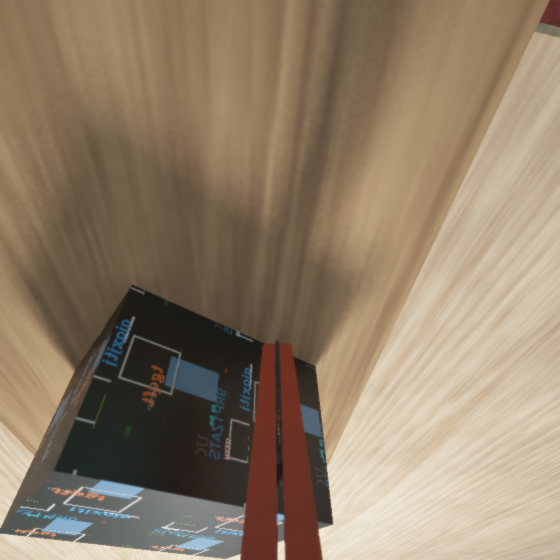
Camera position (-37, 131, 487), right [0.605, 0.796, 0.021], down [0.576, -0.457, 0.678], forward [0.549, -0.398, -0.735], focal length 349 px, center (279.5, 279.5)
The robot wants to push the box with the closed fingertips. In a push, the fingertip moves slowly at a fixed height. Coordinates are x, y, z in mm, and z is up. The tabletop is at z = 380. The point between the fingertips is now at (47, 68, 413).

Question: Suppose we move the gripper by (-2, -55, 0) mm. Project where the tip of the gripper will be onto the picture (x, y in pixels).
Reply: (170, 401)

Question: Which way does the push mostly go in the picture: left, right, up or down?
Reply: left

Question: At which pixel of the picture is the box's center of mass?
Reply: (183, 435)

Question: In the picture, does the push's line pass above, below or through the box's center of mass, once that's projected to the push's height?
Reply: Above it

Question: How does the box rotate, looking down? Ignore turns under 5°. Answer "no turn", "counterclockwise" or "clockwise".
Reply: counterclockwise
